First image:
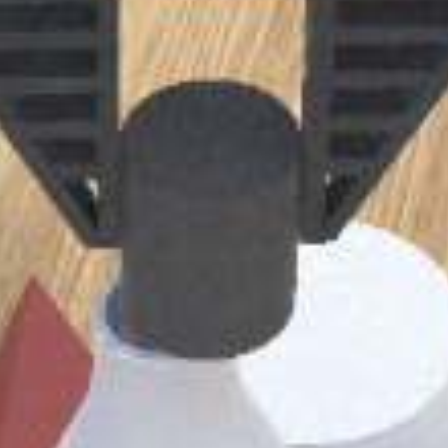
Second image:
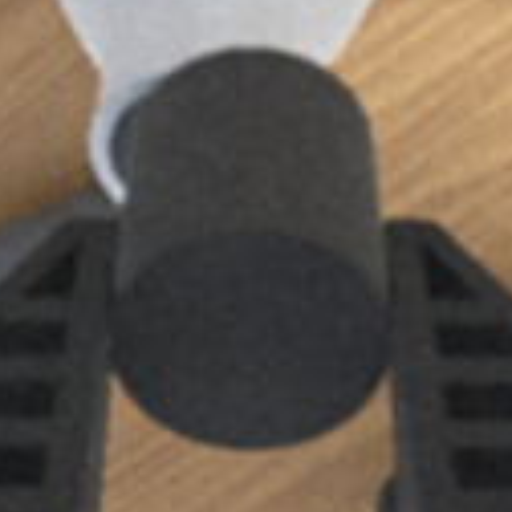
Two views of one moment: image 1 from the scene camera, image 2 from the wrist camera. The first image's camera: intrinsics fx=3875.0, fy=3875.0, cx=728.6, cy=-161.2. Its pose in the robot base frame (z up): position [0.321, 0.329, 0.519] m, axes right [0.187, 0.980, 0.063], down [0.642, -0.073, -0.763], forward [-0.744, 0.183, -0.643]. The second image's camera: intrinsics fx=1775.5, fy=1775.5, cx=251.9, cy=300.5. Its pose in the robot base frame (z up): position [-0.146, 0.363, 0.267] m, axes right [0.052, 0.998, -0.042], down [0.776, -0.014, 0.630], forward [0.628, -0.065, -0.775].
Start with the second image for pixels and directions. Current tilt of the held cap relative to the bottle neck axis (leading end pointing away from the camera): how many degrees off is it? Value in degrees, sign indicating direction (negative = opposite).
1.7
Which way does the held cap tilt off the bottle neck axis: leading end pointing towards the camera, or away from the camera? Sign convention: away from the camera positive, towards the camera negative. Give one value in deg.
1.7
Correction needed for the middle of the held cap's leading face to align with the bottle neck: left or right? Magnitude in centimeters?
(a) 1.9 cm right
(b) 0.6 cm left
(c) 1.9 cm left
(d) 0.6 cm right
b
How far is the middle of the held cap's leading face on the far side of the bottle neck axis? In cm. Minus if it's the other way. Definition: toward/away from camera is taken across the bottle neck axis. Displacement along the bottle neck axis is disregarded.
-0.1
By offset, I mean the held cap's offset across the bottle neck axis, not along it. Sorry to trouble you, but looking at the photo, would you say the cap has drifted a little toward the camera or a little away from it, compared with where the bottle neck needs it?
toward
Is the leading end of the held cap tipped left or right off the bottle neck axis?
Left
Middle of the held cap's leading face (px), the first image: (207, 298)
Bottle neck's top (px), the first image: (162, 308)
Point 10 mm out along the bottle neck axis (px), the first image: (160, 258)
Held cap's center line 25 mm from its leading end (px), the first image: (210, 166)
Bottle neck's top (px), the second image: (189, 153)
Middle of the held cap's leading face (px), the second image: (251, 152)
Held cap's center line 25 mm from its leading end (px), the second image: (250, 309)
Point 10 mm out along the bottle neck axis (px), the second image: (181, 213)
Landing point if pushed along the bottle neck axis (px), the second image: (251, 148)
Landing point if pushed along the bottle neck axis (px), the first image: (208, 302)
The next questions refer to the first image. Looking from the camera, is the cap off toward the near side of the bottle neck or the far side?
Far side
